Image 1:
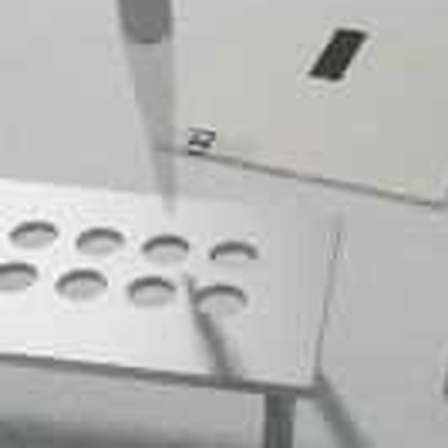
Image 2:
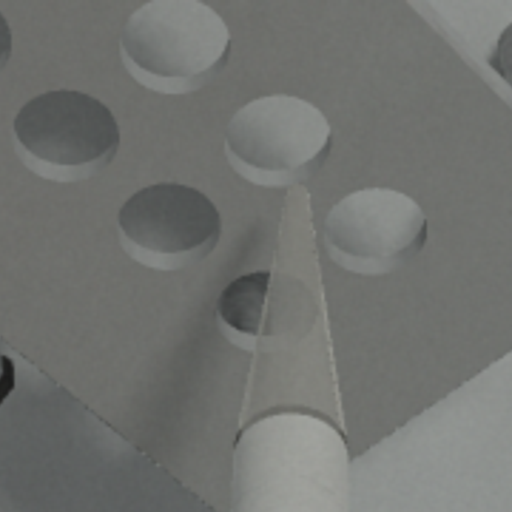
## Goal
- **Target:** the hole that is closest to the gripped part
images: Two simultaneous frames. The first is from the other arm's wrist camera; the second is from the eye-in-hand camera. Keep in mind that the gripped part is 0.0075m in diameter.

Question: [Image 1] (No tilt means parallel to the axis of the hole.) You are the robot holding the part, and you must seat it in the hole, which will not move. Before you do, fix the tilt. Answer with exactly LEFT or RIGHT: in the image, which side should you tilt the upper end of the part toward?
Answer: RIGHT
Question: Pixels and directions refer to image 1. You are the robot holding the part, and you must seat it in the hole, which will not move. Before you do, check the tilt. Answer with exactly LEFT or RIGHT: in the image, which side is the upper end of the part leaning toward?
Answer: LEFT
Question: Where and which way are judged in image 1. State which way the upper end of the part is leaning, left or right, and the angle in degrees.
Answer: Left, 3 degrees
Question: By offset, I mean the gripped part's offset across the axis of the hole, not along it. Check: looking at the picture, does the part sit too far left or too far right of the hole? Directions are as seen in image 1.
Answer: Too far right
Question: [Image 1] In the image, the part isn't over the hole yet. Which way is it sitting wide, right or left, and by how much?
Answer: Right, 1 mm
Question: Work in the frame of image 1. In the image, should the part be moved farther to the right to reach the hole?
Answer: No
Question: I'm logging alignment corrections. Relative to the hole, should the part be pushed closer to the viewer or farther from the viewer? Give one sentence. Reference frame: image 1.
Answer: It should be pushed closer to the viewer.
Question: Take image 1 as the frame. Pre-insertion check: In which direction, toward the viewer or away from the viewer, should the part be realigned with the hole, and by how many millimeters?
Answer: Toward the viewer, 1 mm
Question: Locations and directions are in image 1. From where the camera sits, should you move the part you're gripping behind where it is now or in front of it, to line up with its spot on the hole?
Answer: In front
